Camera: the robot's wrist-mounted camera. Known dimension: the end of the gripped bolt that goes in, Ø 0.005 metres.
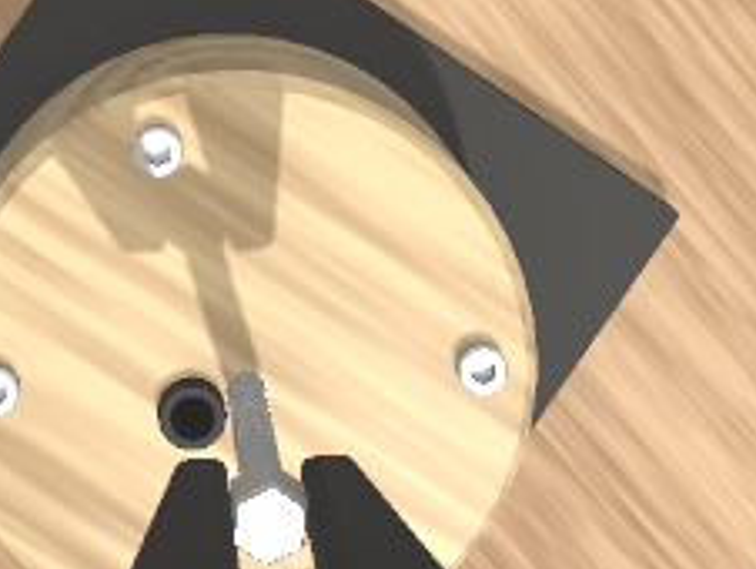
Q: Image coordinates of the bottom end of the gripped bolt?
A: [245, 389]
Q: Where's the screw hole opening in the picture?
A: [192, 418]
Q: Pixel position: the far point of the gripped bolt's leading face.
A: [248, 408]
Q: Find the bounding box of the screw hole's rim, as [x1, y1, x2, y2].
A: [169, 395, 215, 441]
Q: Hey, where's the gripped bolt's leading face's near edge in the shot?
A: [243, 370]
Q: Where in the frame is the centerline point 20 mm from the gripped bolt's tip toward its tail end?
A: [260, 473]
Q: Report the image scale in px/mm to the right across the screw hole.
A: 8.0
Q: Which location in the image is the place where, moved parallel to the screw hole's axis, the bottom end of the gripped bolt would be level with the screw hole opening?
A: [245, 389]
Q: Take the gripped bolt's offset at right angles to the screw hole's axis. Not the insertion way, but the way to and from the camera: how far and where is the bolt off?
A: 3 mm too close to the camera
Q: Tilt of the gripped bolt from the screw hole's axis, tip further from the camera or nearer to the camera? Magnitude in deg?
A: 0.0 degrees
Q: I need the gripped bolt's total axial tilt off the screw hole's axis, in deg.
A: 0.0
